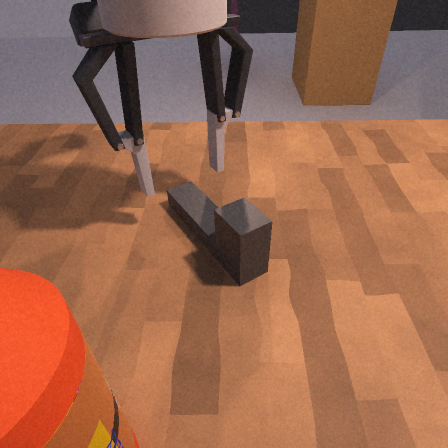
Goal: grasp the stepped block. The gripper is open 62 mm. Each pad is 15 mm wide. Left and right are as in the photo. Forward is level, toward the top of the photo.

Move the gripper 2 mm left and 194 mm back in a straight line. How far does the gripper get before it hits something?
About 79 mm
